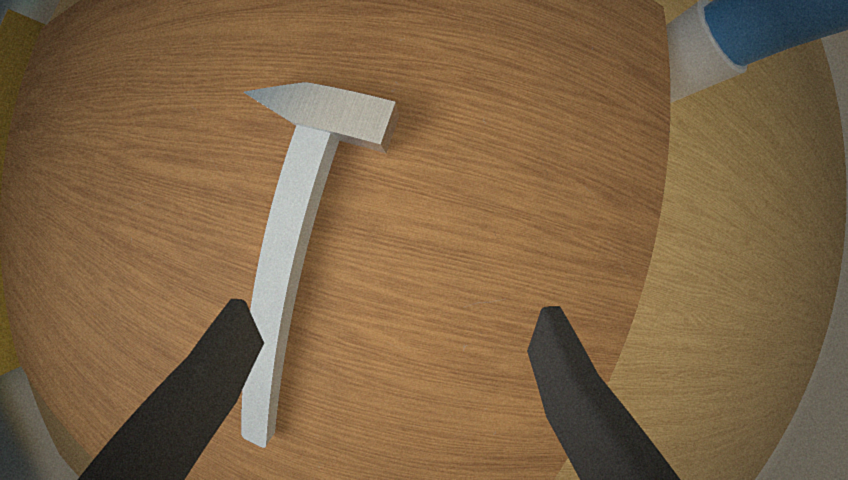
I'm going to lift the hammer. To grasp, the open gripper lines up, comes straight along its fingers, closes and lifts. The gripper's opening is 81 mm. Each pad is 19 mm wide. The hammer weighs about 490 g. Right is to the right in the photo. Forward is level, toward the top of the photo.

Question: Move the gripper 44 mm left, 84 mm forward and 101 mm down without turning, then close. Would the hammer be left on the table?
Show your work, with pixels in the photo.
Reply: Open fingertips: (277, 136) and (402, 128)
Their height above the table: 12 mm
Way in: clear.
The fingers overlap it by 18 mm from their tips.
Width at the pads: 67 mm
Once gripped, the pads press on it about 20° from head-on.
Weight: about 490 g
Center of mass: (318, 141)
The pads can hold that.
Answer: No

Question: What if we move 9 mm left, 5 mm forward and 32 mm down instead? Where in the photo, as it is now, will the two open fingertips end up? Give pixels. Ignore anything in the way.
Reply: (275, 282) and (482, 287)

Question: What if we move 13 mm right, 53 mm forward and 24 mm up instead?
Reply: (240, 113) and (627, 119)

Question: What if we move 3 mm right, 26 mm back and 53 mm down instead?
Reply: (325, 338) and (497, 341)

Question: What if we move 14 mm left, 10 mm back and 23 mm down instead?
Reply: (258, 324) and (471, 335)

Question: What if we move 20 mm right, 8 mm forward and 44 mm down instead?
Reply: (350, 272) and (543, 273)

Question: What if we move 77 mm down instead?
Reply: (329, 275) and (484, 277)

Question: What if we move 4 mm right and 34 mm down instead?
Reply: (308, 296) and (515, 298)

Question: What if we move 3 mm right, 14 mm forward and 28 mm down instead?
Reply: (296, 264) and (517, 266)
